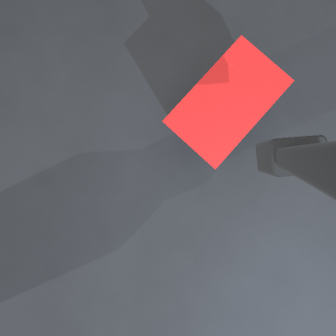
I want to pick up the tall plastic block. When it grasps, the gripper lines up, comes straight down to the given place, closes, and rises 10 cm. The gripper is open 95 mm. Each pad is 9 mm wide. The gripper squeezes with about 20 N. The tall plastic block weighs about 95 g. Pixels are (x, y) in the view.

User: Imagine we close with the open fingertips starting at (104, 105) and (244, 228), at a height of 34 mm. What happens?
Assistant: The fingers miss it, and close on air.
